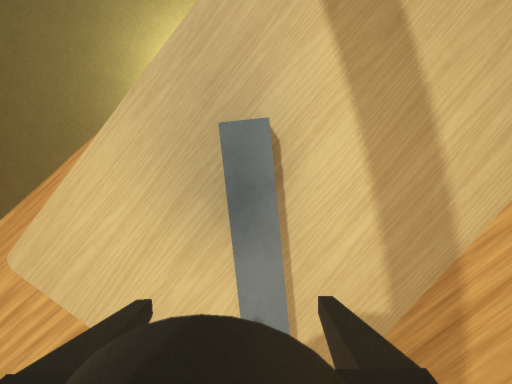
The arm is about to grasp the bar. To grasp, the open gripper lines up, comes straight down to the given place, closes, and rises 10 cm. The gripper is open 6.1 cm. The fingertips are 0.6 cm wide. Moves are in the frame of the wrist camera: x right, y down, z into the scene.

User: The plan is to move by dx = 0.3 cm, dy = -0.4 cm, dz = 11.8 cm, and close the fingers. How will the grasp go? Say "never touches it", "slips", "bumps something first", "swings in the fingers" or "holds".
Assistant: never touches it

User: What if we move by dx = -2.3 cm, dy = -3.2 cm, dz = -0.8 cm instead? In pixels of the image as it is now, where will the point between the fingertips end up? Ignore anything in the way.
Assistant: (166, 220)

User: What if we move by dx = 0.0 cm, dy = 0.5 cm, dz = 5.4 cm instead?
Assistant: (241, 277)

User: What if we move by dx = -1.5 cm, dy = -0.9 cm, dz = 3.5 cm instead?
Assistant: (209, 260)
